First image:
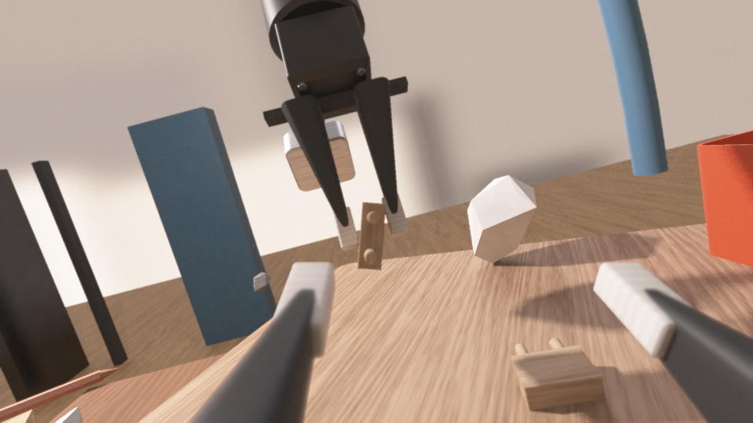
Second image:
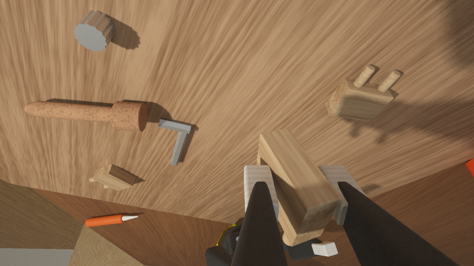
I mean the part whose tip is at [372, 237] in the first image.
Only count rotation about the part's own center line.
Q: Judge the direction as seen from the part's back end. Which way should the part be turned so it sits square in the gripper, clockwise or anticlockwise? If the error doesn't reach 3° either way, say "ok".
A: Clockwise
